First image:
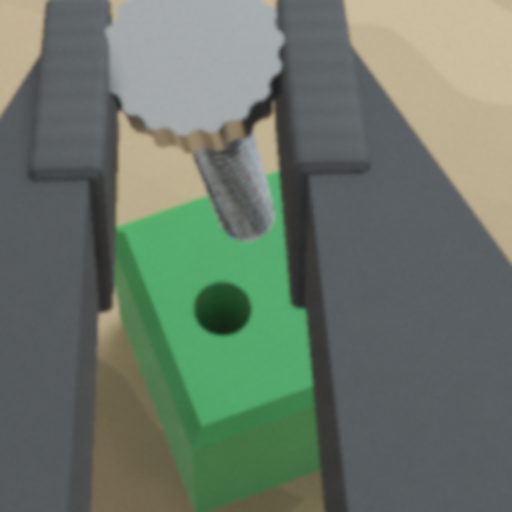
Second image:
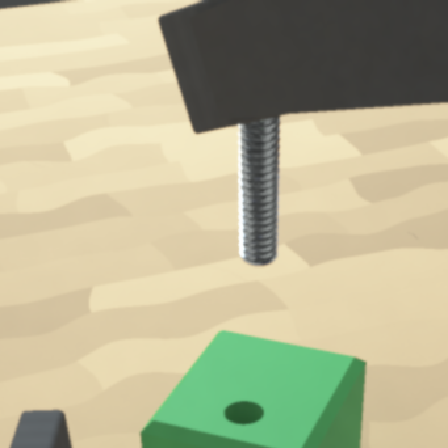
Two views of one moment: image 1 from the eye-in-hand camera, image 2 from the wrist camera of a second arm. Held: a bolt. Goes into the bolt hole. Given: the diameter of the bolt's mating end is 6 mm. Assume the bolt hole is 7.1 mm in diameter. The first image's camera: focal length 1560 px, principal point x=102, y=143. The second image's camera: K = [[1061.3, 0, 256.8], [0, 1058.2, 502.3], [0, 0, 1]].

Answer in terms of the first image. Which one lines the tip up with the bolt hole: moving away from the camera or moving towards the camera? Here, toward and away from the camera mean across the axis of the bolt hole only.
Away
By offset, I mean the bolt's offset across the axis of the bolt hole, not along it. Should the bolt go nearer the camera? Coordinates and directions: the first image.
No
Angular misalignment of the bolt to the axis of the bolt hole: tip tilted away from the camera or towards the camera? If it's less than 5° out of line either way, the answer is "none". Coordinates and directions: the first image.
Away
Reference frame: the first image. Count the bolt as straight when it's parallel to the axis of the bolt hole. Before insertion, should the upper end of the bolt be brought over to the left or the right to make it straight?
right
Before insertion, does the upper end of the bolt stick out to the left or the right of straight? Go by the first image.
left
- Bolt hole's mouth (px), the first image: x=222, y=308
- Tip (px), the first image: x=246, y=215
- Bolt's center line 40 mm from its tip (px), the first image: x=195, y=60
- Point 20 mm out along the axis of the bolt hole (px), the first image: x=222, y=240
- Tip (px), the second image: x=259, y=256
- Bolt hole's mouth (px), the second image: x=243, y=412
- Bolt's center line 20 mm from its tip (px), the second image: x=259, y=142
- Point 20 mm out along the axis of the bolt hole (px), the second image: x=241, y=313
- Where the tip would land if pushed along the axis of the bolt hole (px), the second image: x=260, y=410
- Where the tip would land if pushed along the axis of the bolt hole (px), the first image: x=242, y=322
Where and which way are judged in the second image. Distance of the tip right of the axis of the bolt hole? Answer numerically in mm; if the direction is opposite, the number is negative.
2.9
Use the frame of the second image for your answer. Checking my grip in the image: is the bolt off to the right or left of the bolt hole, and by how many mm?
Right, 2.9 mm
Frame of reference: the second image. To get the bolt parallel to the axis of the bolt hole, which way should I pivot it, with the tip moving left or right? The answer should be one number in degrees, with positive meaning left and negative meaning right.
-0.5
